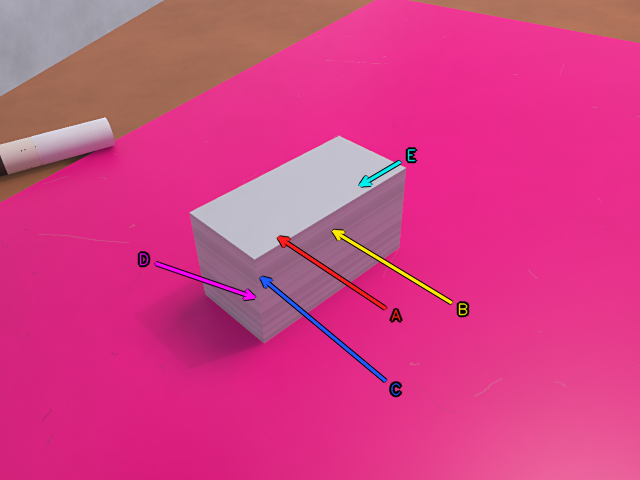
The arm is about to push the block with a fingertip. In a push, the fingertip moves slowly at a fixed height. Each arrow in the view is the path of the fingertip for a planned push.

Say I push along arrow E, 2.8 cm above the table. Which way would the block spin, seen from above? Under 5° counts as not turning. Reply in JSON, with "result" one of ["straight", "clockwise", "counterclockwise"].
{"result": "straight"}
